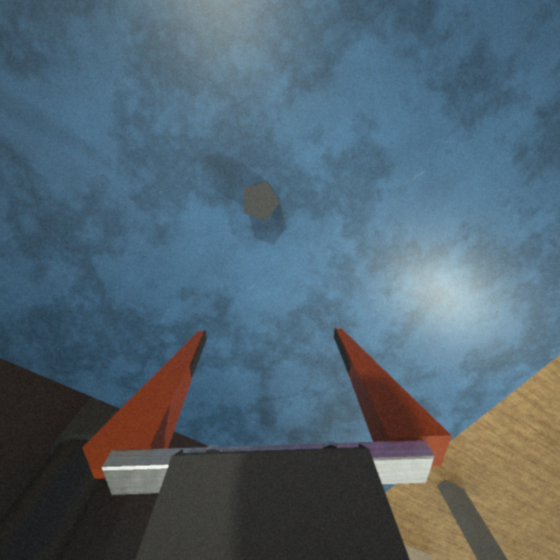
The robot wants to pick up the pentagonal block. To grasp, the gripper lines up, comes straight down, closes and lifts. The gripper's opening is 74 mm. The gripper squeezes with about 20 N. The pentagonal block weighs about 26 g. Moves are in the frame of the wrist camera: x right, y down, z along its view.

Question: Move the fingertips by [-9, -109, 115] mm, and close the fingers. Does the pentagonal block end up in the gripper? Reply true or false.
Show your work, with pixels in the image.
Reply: Open fingertips: [229, 203] and [302, 203]
Their height above the table: 5 mm
Way in: clear.
The fingers overlap it by 32 mm from their tips.
Width at the pads: 31 mm
Once gripped, the pads press on it about 20° from head-on.
Weight: about 26 g
Center of mass: [260, 199], 5 mm horizontally from the middle of where it's gripped
The pads can hold that.
Answer: true

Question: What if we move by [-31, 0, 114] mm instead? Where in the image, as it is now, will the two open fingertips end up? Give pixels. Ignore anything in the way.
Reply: [207, 311] and [280, 310]

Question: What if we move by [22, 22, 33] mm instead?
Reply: [250, 356] and [355, 354]
